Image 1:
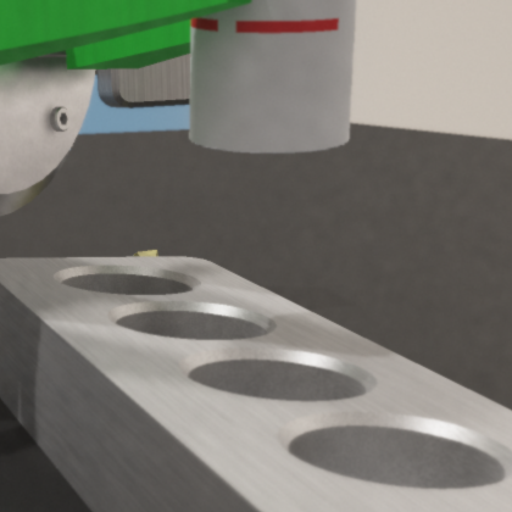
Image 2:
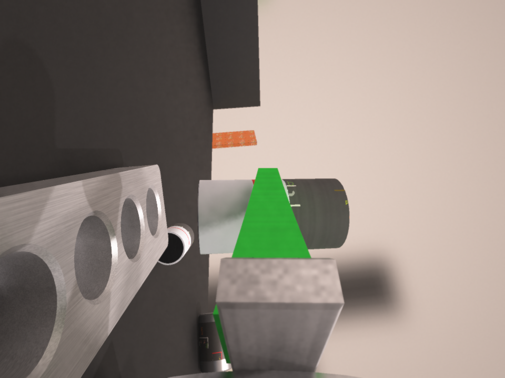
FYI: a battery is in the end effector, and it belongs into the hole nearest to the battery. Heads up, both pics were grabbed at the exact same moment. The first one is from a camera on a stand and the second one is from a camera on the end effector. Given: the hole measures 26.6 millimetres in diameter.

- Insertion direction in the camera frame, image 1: [-0.04, 0.97, 0.25]
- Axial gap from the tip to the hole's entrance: 32.1 mm
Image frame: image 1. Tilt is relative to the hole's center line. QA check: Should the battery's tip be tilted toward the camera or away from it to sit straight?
The tip should be tilted 5° toward the camera.
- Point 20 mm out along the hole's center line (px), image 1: (199, 206)
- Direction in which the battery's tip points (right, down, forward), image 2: [-0.99, 0.02, -0.14]
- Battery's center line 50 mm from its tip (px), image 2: (334, 212)
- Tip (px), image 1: (268, 140)
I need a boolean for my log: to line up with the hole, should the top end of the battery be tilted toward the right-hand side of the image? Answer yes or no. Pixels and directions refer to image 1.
yes
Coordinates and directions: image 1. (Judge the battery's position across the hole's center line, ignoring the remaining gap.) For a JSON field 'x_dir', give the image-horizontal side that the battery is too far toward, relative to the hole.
right
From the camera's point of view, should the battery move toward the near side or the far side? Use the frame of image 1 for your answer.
Toward the far side.
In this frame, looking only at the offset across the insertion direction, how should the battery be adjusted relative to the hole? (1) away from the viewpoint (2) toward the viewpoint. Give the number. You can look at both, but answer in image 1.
1
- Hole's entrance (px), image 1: (191, 319)
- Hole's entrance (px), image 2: (99, 256)
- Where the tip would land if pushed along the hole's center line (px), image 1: (252, 329)
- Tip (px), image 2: (199, 216)
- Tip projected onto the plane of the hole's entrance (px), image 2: (105, 225)
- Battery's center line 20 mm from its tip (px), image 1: (272, 15)
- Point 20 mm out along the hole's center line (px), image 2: (162, 249)
